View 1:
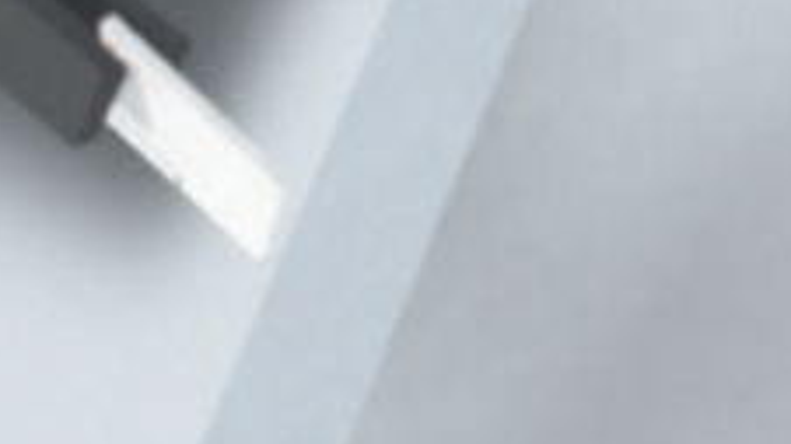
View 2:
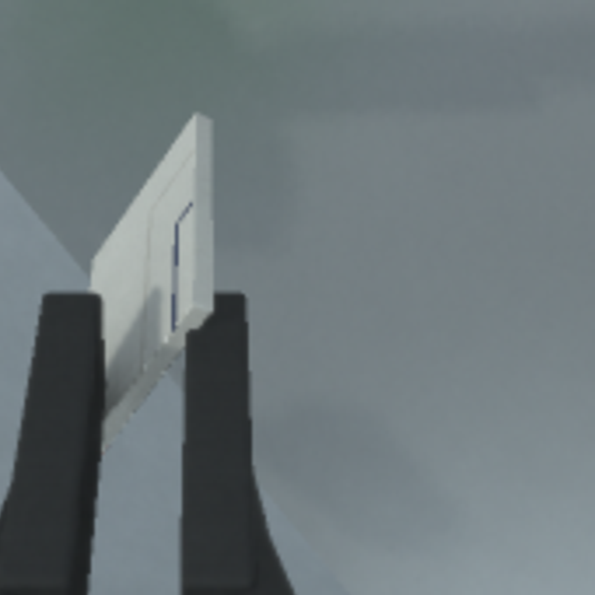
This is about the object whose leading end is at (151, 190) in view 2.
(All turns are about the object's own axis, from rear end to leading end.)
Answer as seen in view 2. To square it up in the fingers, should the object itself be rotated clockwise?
No

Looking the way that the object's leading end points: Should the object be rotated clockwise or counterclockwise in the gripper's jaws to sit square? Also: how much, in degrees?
30.5° counterclockwise

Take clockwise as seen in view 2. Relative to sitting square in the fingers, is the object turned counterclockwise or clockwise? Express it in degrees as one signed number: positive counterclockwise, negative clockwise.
-30.5

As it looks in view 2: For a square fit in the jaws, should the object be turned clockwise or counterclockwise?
Counterclockwise
